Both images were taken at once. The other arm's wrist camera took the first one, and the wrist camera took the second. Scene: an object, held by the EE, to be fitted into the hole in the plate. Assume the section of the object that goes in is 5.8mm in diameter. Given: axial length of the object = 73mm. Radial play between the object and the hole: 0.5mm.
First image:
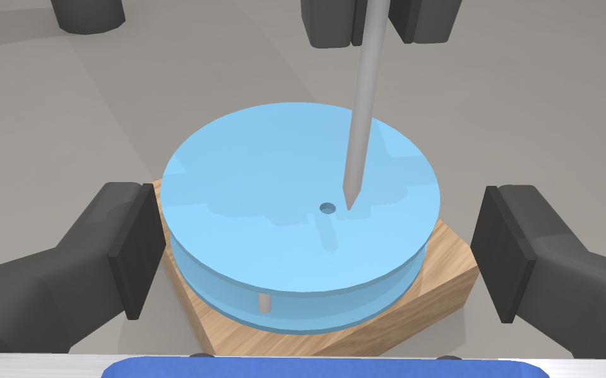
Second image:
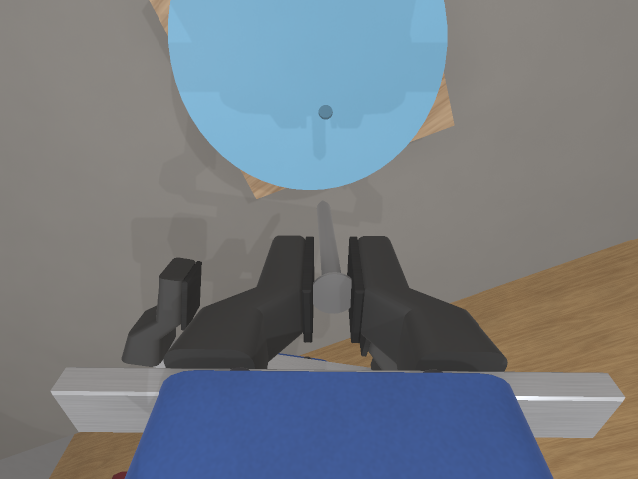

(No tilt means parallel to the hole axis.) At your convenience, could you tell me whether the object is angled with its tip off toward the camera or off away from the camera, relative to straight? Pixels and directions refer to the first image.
Toward
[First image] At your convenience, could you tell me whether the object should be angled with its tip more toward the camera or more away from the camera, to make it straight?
Away
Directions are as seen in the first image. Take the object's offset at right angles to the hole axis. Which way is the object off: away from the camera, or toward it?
toward
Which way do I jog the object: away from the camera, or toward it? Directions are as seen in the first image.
away
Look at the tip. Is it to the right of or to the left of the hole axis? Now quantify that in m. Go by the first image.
right, 0.0075 m
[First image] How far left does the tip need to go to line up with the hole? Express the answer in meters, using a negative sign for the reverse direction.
0.0075
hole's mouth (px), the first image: (327, 208)
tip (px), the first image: (348, 209)
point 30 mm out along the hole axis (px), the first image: (333, 151)
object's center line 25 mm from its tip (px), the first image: (358, 142)
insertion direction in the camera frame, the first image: [-0.03, 0.73, 0.68]
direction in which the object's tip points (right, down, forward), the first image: [-0.05, 0.80, 0.59]
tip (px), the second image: (322, 200)
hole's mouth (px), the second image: (325, 112)
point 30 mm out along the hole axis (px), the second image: (326, 130)
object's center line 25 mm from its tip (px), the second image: (325, 223)
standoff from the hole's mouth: 0.0307 m
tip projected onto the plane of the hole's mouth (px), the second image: (322, 174)
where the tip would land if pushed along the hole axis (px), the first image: (340, 268)
